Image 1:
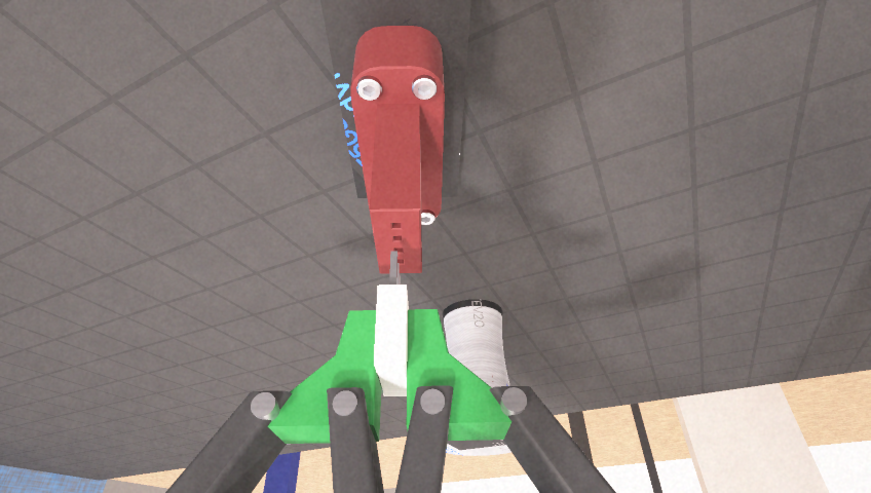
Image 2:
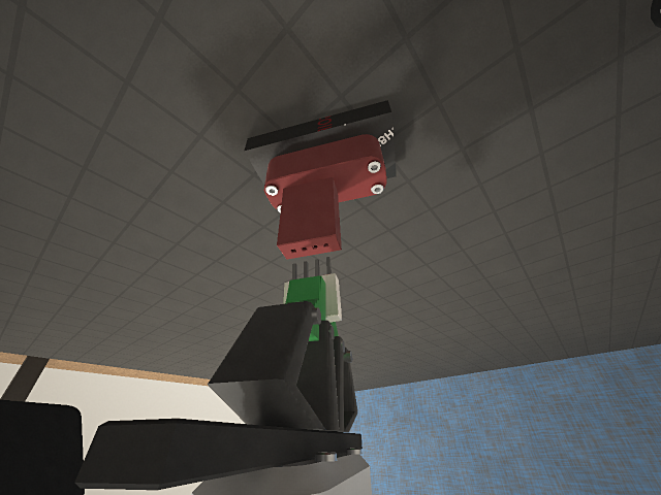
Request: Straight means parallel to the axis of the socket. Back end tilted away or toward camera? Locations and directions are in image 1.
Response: away

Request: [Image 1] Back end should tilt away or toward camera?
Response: toward

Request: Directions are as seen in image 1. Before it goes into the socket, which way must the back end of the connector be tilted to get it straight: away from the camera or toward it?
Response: The back end must be tilted 2° toward the camera.

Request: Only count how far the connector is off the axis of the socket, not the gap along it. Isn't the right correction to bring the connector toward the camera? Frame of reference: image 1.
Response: Yes

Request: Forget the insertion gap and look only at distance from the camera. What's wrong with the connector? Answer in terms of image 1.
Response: Too far from the camera.
